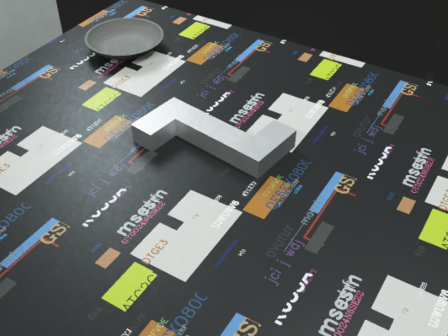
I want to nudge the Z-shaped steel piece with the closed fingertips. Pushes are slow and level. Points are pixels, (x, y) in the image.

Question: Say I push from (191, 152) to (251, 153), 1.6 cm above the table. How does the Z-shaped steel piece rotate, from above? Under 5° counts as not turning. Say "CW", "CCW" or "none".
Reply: CCW
